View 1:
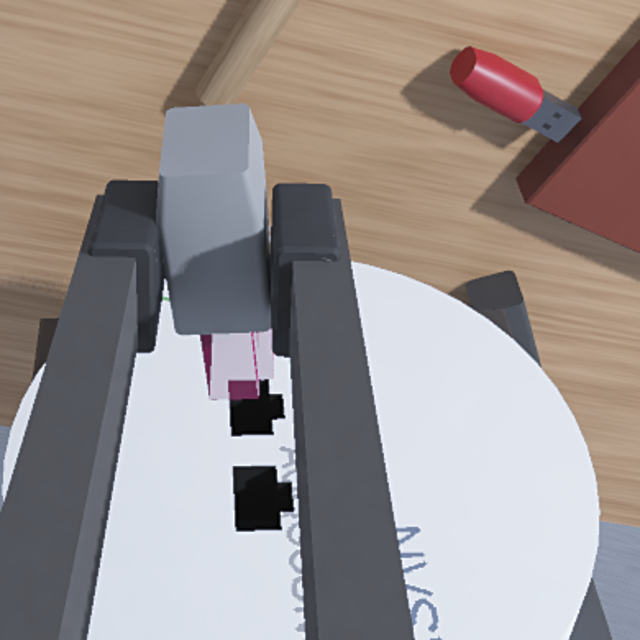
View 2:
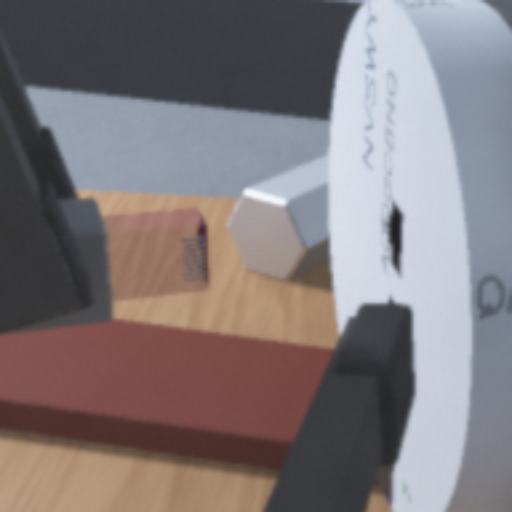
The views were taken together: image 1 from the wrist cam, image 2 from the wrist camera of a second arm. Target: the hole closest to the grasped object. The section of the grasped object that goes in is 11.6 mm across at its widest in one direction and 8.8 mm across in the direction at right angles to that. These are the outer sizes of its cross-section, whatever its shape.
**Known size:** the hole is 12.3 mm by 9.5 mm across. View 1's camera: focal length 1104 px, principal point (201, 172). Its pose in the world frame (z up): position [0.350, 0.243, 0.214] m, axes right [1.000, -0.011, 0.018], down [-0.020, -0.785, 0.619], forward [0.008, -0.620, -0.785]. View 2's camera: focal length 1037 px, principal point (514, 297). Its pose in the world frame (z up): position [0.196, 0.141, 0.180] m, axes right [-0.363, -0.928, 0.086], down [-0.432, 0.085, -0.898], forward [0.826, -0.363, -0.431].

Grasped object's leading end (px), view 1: (234, 367)
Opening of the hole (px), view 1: (256, 497)
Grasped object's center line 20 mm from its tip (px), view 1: (221, 263)
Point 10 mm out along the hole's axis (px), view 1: (257, 458)
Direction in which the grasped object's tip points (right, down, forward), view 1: [0.10, 0.78, 0.62]
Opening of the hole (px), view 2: (396, 238)
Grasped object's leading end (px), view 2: (204, 248)
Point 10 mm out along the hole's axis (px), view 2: (340, 242)
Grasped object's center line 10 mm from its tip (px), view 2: (139, 255)
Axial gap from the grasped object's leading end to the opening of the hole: 33.1 mm
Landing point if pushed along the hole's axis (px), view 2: (403, 235)
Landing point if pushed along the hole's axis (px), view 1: (233, 509)

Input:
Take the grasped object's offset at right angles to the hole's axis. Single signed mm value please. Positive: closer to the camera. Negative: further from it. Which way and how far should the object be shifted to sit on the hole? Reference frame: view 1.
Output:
-2.4

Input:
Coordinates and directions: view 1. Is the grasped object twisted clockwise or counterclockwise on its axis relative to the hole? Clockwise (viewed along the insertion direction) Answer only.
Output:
Clockwise

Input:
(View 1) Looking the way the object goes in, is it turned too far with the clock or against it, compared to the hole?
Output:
With it

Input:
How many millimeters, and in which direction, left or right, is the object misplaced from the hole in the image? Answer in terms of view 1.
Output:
3.7 mm, left

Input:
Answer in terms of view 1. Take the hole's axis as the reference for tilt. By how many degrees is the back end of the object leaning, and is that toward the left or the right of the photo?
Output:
5.4°, toward the left.

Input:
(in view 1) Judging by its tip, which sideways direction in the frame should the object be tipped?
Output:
Left
